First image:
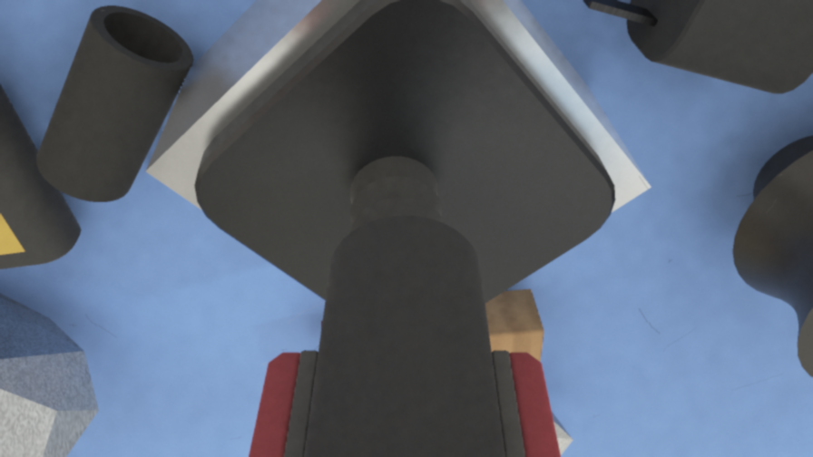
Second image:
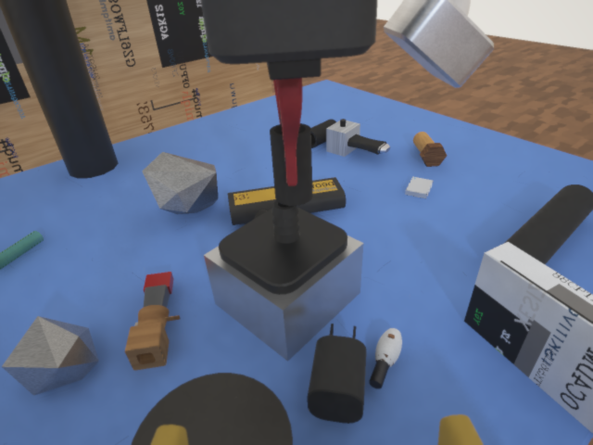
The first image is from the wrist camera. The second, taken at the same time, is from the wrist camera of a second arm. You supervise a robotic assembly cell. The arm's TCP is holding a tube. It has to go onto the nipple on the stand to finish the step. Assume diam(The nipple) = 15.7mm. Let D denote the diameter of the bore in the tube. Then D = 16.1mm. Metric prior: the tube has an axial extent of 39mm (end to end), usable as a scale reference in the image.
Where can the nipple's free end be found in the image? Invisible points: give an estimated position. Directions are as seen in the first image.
(402, 282)
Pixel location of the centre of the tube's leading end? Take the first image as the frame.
(405, 273)
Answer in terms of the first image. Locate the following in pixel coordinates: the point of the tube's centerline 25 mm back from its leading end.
(404, 427)
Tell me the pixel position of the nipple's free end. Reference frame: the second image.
(284, 203)
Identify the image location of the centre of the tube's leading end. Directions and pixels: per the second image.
(294, 196)
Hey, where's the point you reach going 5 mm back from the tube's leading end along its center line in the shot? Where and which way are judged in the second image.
(293, 188)
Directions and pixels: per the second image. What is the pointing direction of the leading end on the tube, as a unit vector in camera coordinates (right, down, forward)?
[0.05, 0.85, 0.53]
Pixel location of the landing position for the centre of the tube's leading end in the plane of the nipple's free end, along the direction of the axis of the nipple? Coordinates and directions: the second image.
(294, 202)
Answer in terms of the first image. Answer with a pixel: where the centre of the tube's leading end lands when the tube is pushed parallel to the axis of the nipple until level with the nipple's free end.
(403, 255)
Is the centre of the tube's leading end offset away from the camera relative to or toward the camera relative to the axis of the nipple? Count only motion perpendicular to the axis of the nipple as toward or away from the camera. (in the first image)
Toward
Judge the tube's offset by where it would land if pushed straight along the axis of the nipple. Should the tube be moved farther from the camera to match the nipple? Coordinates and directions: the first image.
Yes
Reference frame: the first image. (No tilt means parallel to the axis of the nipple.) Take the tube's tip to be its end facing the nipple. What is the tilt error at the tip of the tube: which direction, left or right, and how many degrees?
Right, 4°
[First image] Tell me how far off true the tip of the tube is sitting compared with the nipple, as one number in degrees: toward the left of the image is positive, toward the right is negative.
-4°
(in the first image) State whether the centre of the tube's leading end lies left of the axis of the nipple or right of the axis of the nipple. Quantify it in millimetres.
Right, 0.5 mm
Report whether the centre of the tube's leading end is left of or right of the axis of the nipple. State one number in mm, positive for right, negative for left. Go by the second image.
5.6
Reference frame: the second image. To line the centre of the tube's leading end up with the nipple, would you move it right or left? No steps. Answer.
Left
